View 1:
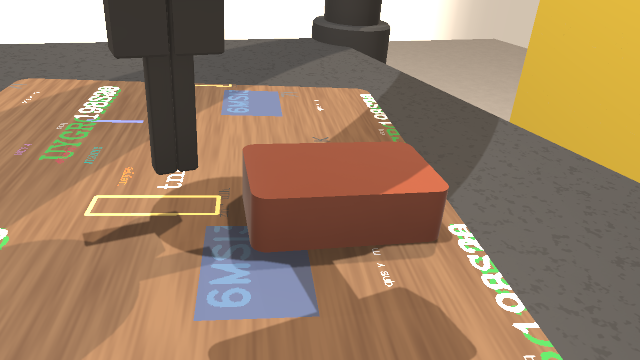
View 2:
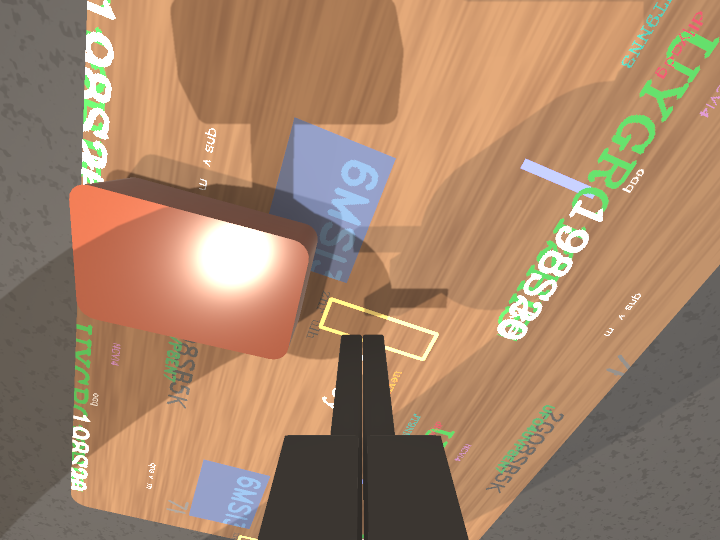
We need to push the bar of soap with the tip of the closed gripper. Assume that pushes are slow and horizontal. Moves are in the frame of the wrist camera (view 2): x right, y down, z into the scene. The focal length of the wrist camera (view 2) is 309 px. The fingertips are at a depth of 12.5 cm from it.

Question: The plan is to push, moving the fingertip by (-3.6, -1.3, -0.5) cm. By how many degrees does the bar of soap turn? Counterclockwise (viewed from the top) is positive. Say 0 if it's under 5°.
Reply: 0

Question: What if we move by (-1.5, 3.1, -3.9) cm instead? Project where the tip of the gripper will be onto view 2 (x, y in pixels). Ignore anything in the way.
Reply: (310, 487)

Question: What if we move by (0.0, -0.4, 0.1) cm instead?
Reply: (362, 331)

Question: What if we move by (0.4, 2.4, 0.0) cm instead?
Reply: (372, 402)

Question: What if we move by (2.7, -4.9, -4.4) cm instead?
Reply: (468, 194)
